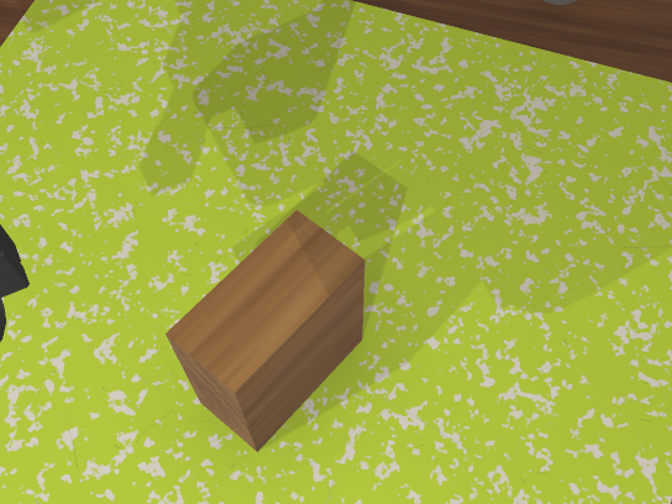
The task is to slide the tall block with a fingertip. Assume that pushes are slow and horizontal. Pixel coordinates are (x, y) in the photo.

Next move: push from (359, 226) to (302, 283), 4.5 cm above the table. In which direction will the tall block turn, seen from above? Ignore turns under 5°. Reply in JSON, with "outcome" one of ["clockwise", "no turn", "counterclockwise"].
{"outcome": "no turn"}
